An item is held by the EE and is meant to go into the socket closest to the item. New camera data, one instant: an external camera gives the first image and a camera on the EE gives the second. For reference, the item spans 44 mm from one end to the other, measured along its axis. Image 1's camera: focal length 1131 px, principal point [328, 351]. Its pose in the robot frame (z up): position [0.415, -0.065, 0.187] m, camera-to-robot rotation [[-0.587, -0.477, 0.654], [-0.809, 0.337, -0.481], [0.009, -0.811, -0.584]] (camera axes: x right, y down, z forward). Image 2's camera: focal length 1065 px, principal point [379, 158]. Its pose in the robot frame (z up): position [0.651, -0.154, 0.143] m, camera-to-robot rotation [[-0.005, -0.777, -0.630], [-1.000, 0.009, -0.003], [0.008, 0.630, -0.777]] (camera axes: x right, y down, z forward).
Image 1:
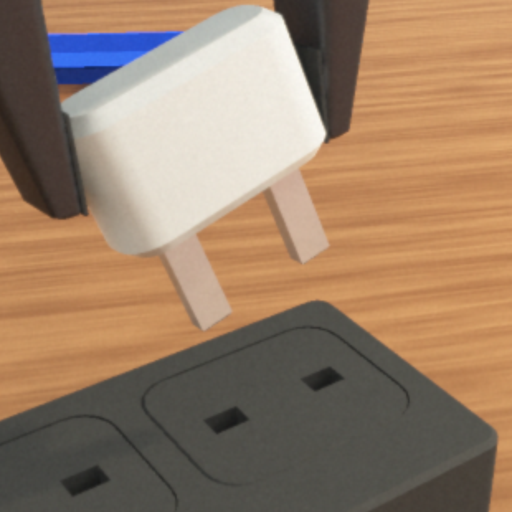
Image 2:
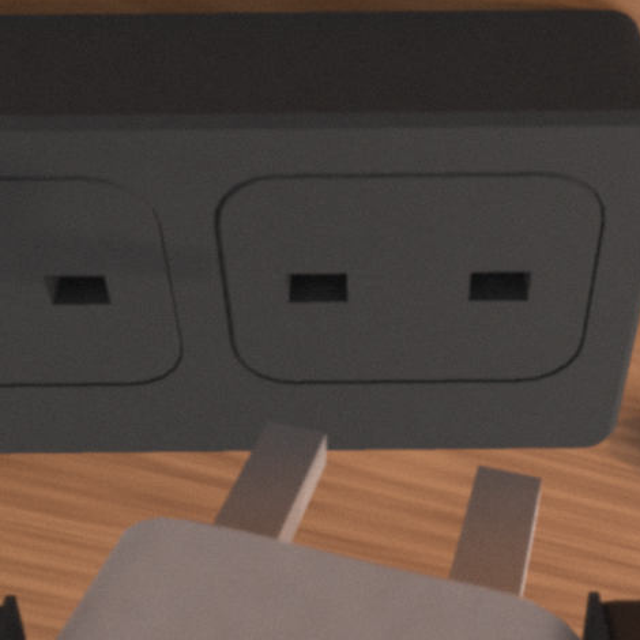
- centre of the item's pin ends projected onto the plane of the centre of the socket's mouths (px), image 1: [266, 398]
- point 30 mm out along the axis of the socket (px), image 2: [417, 507]
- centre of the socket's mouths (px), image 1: [275, 398]
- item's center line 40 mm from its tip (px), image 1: [172, 83]
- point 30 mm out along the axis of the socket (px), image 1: [272, 264]
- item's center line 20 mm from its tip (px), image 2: [345, 619]
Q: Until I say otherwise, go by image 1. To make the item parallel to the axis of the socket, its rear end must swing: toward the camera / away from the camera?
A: toward
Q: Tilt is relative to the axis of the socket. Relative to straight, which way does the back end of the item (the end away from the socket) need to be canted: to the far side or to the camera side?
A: Camera side
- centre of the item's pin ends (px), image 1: [263, 286]
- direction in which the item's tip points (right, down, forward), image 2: [0.26, -0.43, 0.87]
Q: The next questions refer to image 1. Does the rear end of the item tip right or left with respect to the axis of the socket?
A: left
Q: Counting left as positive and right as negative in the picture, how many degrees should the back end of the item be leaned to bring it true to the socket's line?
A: -20°
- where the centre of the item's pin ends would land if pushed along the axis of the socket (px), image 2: [396, 281]
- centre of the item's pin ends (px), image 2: [401, 460]
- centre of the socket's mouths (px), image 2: [408, 287]
